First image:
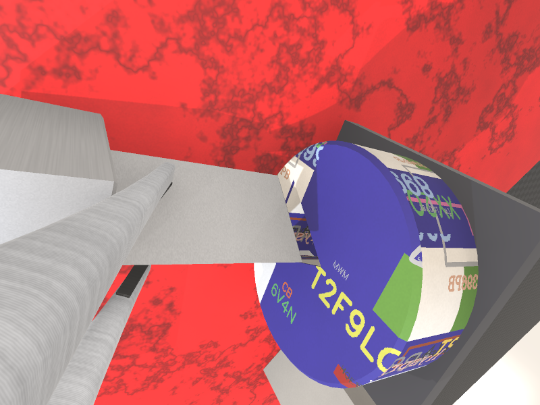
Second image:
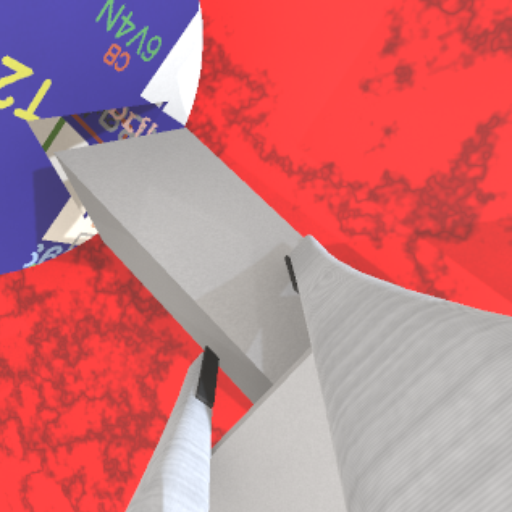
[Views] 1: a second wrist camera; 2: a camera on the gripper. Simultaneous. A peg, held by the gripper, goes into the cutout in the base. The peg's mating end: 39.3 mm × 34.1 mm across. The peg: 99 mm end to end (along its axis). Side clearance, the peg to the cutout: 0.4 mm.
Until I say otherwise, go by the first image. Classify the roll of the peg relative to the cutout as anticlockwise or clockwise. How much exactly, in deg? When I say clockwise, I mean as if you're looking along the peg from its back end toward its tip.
0°
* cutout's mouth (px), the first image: (290,233)
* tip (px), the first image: (276,228)
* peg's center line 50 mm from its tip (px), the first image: (156,223)
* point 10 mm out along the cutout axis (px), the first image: (271,232)
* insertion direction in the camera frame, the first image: [0.84, 0.09, 0.54]
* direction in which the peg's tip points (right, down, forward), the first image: [0.84, 0.09, 0.54]
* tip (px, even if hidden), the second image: (115,174)
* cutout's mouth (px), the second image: (98,151)
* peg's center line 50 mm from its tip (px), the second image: (248,310)
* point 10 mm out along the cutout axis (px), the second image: (122,176)
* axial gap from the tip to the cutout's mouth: 0.74 cm
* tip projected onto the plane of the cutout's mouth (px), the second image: (97,156)
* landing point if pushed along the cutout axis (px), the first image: (290,229)
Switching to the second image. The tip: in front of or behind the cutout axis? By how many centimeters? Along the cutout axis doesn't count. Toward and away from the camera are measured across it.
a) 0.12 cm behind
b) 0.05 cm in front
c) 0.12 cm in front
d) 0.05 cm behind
a
